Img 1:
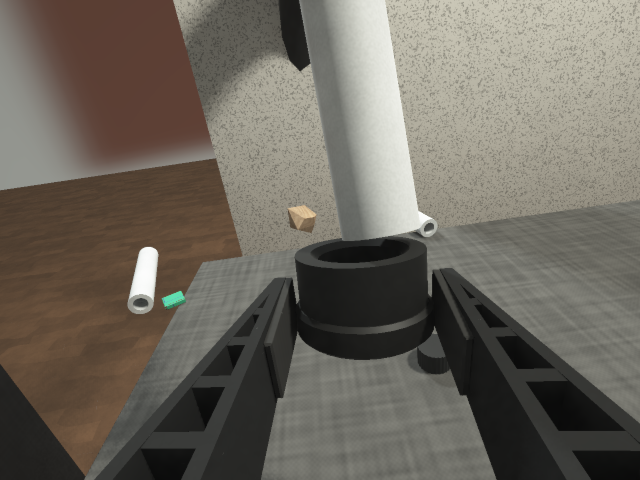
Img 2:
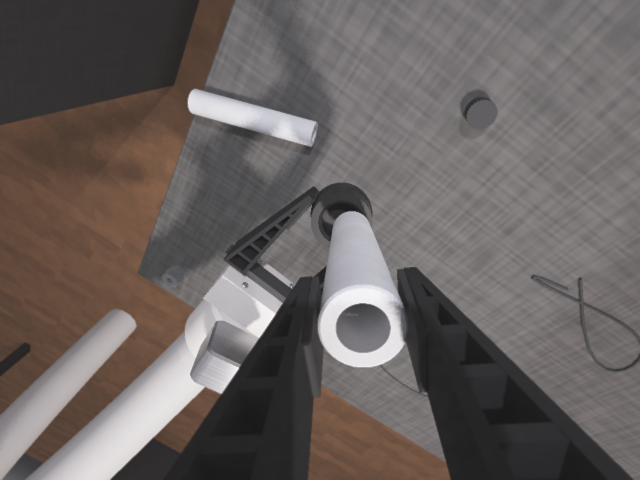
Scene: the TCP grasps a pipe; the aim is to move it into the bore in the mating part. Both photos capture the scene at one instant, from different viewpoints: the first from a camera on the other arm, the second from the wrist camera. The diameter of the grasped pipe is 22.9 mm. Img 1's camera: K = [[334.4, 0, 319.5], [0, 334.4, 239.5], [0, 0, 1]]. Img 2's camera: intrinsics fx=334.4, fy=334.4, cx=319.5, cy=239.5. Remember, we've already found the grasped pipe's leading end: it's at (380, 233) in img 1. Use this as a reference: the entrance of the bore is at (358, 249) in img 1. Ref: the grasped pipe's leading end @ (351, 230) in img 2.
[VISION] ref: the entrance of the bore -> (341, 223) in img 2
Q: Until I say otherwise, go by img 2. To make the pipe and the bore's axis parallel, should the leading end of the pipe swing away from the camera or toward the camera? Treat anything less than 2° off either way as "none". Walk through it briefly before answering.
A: Leading end at (351, 230)
50 mm back along its center line: (354, 251)
If it were straight, that would be at (354, 266)
The difference has a component of 14.2 px toward the camera
At about 1.95 px/mm, that's 14.2 / 1.95 = 7.3 mm
Its back end leans asin(7.3 / 50) = 8° that way, so its leading end points away from the camera
Answer: Toward

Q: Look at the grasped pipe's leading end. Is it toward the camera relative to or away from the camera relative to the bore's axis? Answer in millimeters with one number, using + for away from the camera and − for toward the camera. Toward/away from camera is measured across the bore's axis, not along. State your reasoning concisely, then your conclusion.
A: Img 2: leading end at (351, 230), bore at (341, 223)
Img 1: leading end at (380, 233), bore at (358, 249)
Let g be the gap along the axis, d the offset away from img 2's camera, and s the offset to the right in img 2
s ≈ 6.0 mm
In img 2 it looks 4.2 mm out along the axis: 0.32 g + 0.95 d - 0.04 s = 4.2
In img 1 it looks 4.3 mm out along the axis: 0.97 g - 0.17 d + 0.17 s = 4.3
Solving: g = 4.0 mm, d = 3.3 mm
Answer: +3.3

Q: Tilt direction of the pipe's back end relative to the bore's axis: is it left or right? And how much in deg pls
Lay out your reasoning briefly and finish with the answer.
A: Leading end at (351, 230)
50 mm back along its center line: (354, 251)
If it were straight, that would be at (354, 266)
The difference has a component of 0.0 px left
At about 2.16 px/mm, that's 0.0 / 2.16 = 0.0 mm
Its back end leans asin(0.0 / 50) = 0° that way
Answer: 0°
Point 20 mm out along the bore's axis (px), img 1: (354, 180)
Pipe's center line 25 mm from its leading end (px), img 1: (366, 147)
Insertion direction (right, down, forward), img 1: [0.09, 0.98, 0.20]
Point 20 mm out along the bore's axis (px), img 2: (341, 234)
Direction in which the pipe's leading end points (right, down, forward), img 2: [0.07, -0.23, 0.97]
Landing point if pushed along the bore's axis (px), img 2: (351, 227)
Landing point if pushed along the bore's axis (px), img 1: (381, 246)
